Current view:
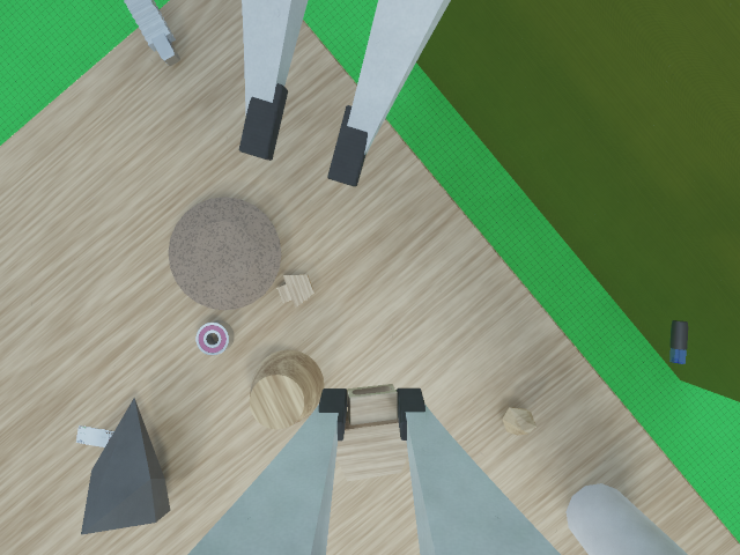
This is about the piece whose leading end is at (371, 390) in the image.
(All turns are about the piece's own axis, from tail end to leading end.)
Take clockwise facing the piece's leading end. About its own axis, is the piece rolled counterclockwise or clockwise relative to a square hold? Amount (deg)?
12° counterclockwise
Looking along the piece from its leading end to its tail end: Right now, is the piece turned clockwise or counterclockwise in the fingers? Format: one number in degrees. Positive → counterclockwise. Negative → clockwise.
12
